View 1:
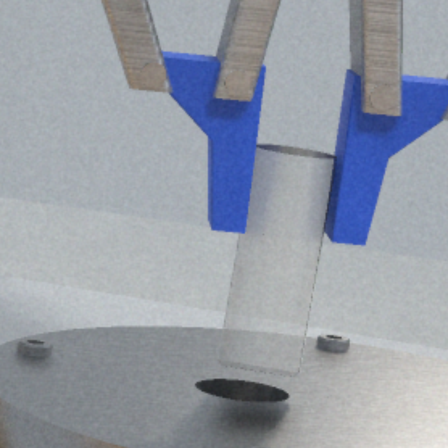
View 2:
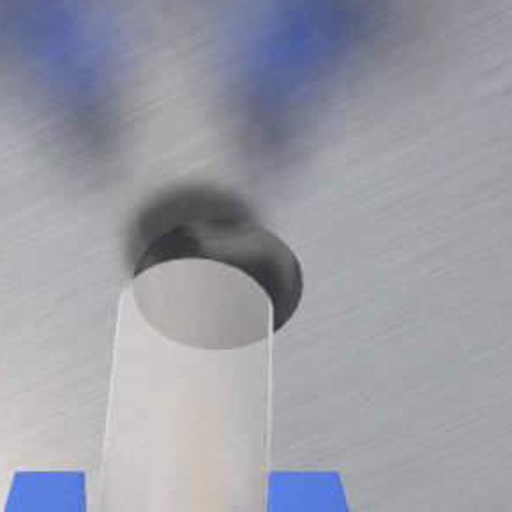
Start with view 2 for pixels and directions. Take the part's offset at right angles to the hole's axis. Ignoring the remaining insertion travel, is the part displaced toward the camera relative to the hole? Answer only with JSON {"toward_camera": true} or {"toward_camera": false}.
{"toward_camera": true}
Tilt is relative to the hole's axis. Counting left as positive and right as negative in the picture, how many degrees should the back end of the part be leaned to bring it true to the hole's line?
-4°
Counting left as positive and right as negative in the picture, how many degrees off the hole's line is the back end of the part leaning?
4°
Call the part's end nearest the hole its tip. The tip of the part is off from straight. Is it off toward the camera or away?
toward
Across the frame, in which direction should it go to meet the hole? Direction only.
right
